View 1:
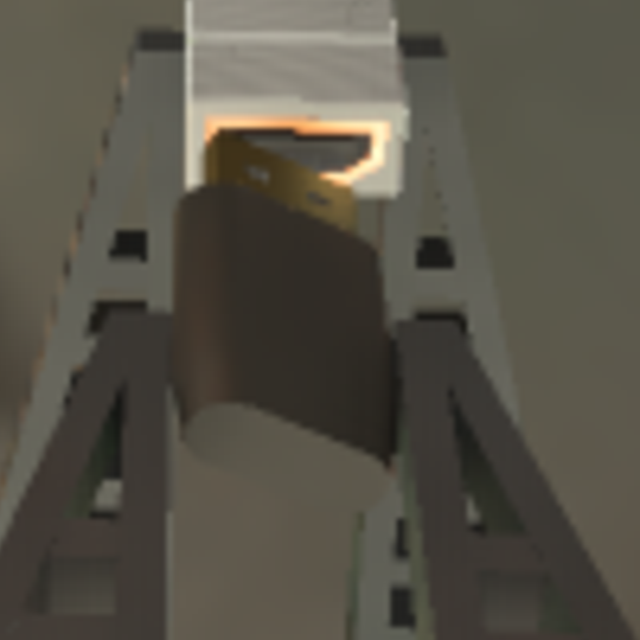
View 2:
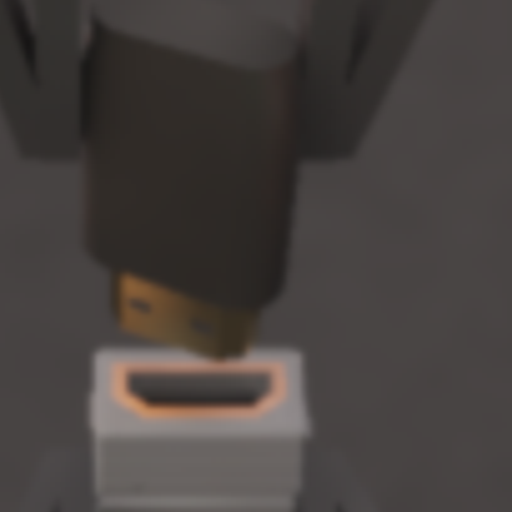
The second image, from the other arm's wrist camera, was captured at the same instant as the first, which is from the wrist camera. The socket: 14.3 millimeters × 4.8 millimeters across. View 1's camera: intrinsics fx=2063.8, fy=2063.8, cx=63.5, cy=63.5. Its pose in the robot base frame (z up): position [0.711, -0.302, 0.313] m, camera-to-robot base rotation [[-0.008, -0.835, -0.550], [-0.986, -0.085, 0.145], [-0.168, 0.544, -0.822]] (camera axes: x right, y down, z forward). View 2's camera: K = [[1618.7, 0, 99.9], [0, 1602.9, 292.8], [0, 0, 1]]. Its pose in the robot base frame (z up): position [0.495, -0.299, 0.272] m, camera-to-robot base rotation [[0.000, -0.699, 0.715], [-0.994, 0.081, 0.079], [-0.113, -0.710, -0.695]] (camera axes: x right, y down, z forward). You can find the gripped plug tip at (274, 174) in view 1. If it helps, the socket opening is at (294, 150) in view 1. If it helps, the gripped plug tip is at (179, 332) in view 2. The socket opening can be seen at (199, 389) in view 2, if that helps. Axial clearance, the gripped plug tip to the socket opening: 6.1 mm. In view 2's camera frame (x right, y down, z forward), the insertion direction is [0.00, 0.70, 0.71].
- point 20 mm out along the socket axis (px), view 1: (303, 291)
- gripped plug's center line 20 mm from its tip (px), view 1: (281, 323)
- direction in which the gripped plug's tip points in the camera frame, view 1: [0.06, -0.56, 0.82]
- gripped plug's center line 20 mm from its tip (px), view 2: (187, 172)
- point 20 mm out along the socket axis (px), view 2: (209, 238)
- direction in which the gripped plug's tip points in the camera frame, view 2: [0.00, 0.70, 0.71]
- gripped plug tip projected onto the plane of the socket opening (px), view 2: (176, 375)
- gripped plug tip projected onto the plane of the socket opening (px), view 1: (272, 134)
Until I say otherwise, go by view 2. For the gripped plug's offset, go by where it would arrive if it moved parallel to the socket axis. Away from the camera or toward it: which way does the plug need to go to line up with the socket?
toward
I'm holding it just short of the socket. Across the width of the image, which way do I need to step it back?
To the right.
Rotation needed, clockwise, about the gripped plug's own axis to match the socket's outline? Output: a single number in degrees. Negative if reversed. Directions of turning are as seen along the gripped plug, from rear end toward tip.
-27
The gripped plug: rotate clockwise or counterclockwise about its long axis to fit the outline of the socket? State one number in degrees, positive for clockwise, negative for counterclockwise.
-27
